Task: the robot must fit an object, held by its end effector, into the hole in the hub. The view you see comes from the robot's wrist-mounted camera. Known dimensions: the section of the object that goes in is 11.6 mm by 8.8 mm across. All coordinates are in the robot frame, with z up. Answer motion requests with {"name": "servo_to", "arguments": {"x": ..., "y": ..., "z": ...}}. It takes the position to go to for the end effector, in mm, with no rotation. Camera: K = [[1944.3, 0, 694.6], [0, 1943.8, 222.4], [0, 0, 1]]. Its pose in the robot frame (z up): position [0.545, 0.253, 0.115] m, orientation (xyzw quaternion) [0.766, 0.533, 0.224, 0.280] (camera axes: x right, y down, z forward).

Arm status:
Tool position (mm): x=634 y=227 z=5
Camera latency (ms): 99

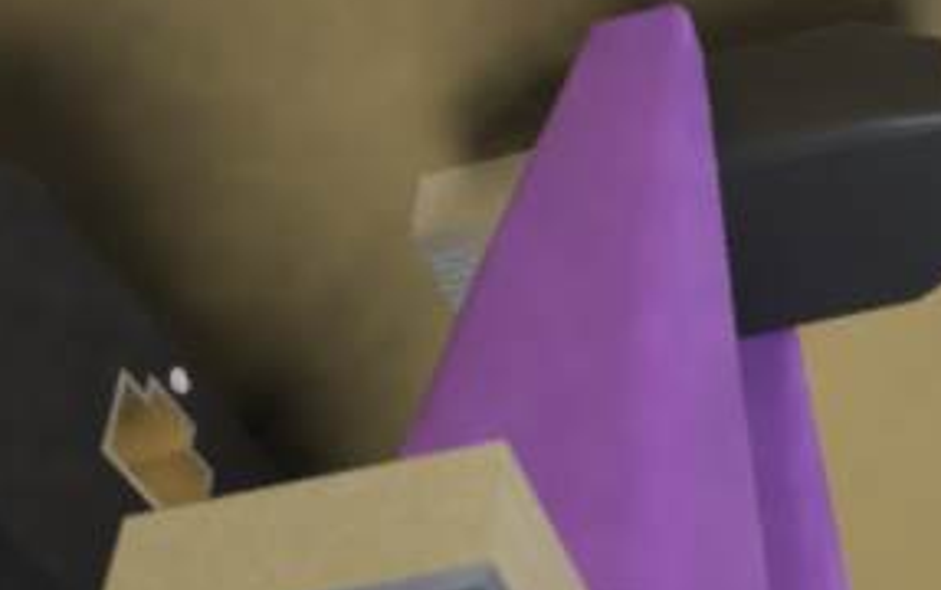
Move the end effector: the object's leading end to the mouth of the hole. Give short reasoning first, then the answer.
Now at x=634 y=227 z=5
Move by x=7 y=-26 z=5
x: 634 + 7 = 641
y: 227 - 26 = 201
z: 5 + 5 = 10
Answer: {"name": "servo_to", "arguments": {"x": 641, "y": 201, "z": 10}}
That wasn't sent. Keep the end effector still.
{"name": "servo_to", "arguments": {"x": 634, "y": 227, "z": 5}}
